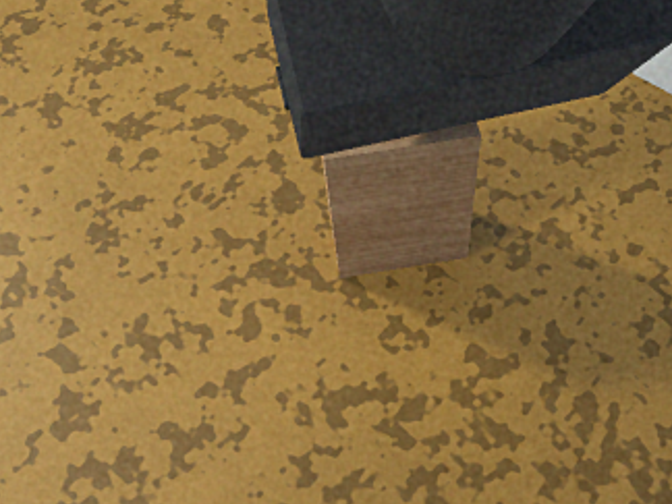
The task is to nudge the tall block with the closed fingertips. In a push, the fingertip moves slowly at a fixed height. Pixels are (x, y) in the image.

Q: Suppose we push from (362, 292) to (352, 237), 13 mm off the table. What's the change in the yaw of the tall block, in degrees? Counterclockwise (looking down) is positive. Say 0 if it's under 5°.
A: -18
